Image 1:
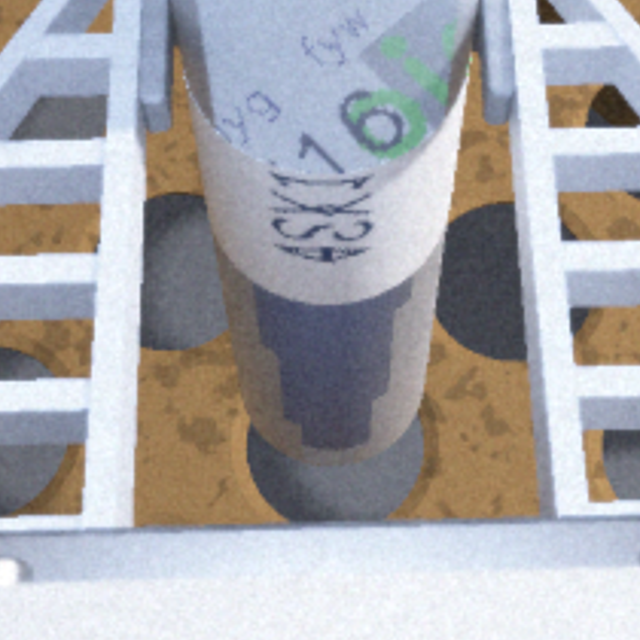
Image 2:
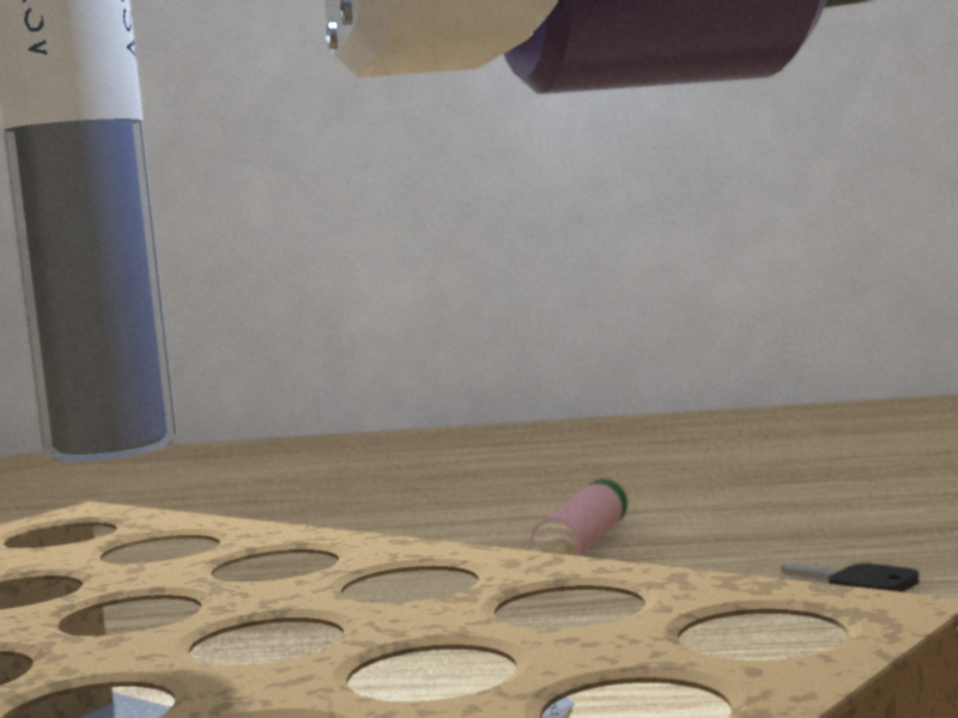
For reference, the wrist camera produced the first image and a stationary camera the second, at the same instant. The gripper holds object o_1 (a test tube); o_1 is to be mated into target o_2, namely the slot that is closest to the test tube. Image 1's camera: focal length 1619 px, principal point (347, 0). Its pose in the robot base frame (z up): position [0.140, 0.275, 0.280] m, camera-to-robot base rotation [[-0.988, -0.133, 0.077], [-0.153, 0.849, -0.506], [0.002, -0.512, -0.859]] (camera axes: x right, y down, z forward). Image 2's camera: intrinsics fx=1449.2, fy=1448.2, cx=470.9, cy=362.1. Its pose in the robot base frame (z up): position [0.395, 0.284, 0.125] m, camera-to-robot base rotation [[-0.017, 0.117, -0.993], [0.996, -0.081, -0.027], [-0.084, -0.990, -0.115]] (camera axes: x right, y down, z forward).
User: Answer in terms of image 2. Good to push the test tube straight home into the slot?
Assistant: Yes. It's lined up and straight, so slide it straight in.
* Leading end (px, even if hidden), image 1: (331, 375)
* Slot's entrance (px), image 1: (334, 440)
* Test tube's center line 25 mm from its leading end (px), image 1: (330, 303)
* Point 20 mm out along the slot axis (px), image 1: (334, 396)
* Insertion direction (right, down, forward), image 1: [0.00, 0.51, 0.86]
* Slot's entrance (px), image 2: (130, 610)
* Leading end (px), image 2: (111, 449)
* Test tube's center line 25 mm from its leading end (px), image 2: (94, 304)
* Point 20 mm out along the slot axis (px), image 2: (117, 498)
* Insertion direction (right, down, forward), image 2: [0.08, 0.99, 0.12]
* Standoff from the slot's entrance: 28.6 mm
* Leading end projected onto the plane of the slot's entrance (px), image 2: (129, 610)
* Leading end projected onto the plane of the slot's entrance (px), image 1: (333, 440)
